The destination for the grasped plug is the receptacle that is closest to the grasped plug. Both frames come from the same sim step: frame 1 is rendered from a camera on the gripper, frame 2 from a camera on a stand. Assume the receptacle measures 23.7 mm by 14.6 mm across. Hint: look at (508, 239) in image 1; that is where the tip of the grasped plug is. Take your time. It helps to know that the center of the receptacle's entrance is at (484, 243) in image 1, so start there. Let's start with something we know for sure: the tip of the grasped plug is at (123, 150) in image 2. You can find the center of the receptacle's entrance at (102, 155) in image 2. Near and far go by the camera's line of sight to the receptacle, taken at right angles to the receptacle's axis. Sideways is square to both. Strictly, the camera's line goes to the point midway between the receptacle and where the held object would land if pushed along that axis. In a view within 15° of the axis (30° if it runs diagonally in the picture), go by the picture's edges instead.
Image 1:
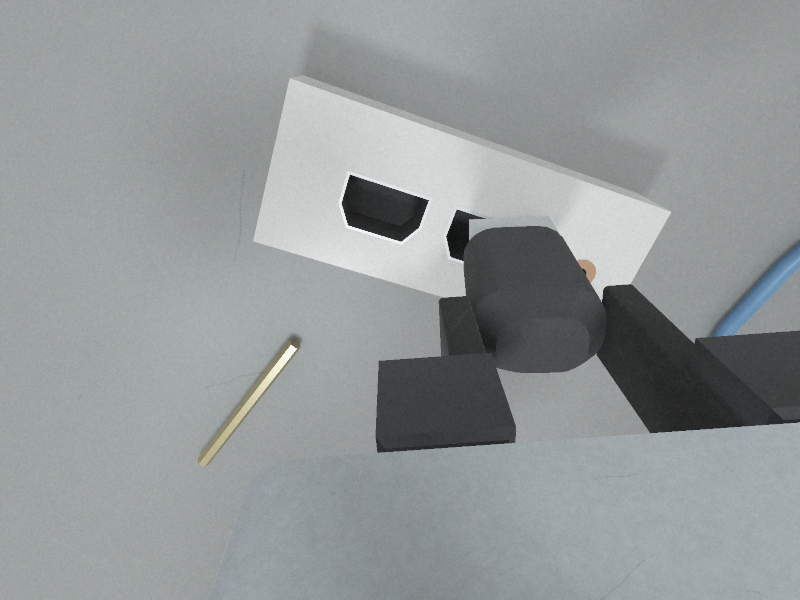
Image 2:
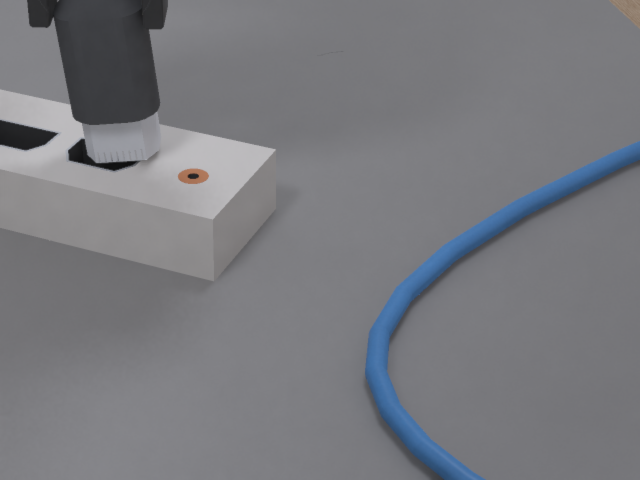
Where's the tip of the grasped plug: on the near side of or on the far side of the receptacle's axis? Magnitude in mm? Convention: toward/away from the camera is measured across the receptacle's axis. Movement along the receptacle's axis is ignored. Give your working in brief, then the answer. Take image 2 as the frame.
Image 2: tip at (123, 150), receptacle at (102, 155)
Image 1: tip at (508, 239), receptacle at (484, 243)
Let g be the gap along the axis, d the offset away from image 2's camera, and s the offset to the right in image 2
s ≈ 6.8 mm
In image 2 it looks 1.1 mm out along the axis: 0.87 g + 0.49 d = 1.1
In image 1 it looks 2.1 mm out along the axis: 0.38 g - 0.89 d + 0.26 s = 2.1
Solving: g = 1.2 mm, d = 0.1 mm
So: 0.1 mm to the far side
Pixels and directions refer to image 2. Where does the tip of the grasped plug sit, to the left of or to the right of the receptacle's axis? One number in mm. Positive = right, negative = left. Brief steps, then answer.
Tip at (123, 150), receptacle at (102, 155)
Gap along the axis ≈ 1.3 mm
Pushed straight in, it lands at (124, 154)
Its miss has a component of 21.5 px right
Scale that way ≈ 3.15 px/mm
Offset = 21.5 / 3.15 = 6.8 mm
So: 6.8
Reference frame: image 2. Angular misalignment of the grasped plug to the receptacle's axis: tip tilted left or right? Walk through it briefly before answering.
Tip at (123, 150)
50 mm back along its center line: (99, 8)
If it were straight, that would be at (115, 6)
The difference has a component of 16.4 px left
At about 3.33 px/mm, that's 16.4 / 3.33 = 4.9 mm
Its rear end leans asin(4.9 / 50) = 6° that way, so its tip points right
So: right
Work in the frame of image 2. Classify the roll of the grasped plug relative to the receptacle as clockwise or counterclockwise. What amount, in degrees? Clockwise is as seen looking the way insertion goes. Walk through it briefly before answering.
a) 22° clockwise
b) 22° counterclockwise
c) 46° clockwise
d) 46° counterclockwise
Across its tip, its midline runs from (88, 153) to (159, 148)
Matched to the receptacle, that would run from (92, 146) to (155, 155)
So it's rolled about 22° counterclockwise
So: b
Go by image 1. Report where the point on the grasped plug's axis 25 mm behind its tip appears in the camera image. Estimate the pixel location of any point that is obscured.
(519, 275)
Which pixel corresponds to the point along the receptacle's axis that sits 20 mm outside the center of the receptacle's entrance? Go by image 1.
(497, 269)
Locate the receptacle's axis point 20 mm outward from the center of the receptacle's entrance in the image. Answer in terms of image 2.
(98, 99)
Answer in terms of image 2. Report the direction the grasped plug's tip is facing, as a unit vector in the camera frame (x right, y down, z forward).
[0.08, 0.83, 0.55]
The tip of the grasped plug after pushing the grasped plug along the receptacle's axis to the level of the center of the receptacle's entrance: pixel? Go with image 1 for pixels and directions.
(507, 238)
